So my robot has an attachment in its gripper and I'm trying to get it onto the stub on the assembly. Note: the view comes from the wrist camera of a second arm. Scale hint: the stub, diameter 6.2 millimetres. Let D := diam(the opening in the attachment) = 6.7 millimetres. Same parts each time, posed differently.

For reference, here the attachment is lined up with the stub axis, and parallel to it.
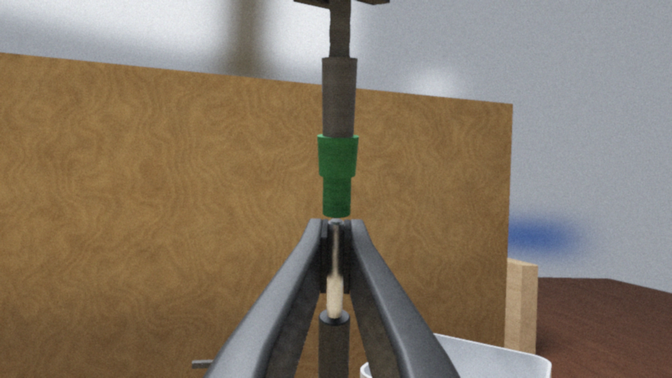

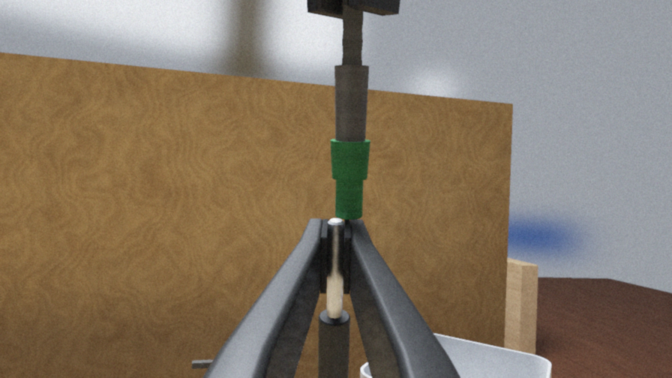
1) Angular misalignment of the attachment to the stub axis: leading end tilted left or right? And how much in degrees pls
Right, 0.4 degrees
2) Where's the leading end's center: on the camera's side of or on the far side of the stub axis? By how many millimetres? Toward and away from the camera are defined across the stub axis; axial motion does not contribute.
Far side, 4.5 mm
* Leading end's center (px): [348, 216]
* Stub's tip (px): [336, 220]

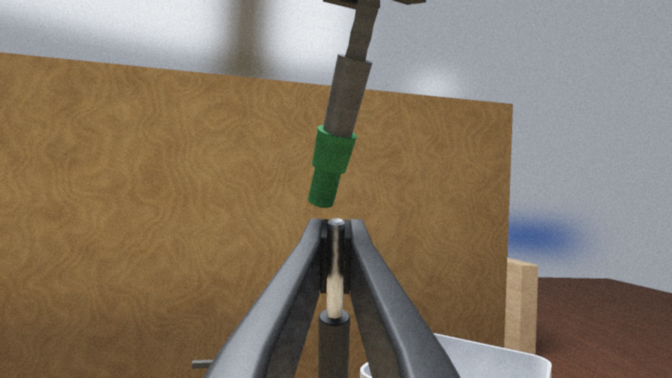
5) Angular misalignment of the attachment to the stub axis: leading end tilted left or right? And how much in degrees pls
Left, 11.9 degrees
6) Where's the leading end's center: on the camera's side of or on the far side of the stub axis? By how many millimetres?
Far side, 8.9 mm
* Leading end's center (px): [320, 202]
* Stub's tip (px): [336, 220]

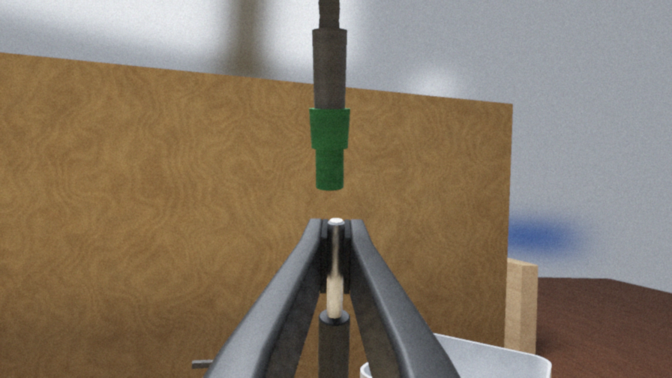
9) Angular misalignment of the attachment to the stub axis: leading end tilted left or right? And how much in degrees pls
Right, 0.9 degrees
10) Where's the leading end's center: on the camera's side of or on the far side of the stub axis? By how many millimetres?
Far side, 2.9 mm
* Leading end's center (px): [329, 187]
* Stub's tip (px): [336, 220]

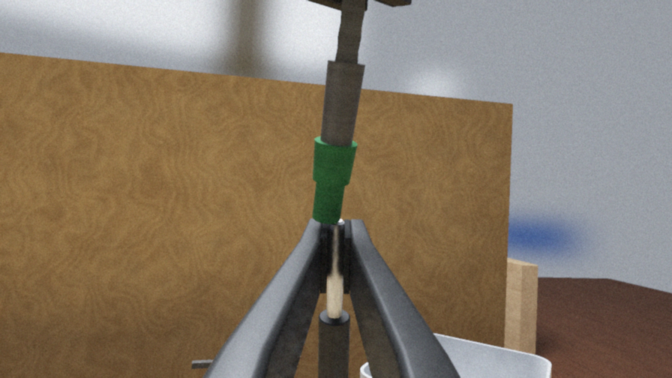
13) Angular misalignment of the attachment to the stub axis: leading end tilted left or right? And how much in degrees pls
Left, 6.2 degrees
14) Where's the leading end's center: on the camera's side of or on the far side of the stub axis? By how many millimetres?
Camera's side, 1.9 mm
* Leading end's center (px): [326, 218]
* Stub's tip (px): [336, 220]

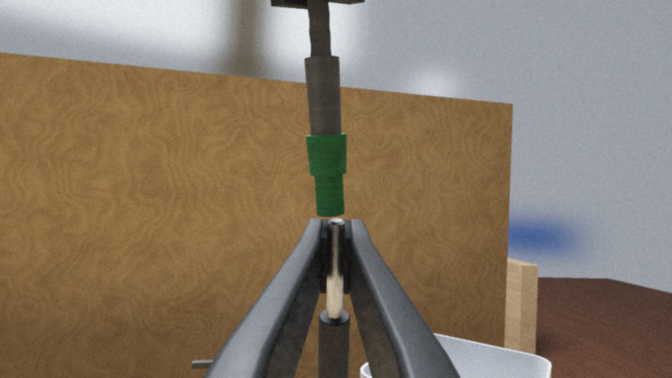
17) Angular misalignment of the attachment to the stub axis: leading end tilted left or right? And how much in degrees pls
Right, 4.2 degrees
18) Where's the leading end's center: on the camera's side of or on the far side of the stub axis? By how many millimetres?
Camera's side, 1.0 mm
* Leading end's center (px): [330, 213]
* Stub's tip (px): [336, 220]
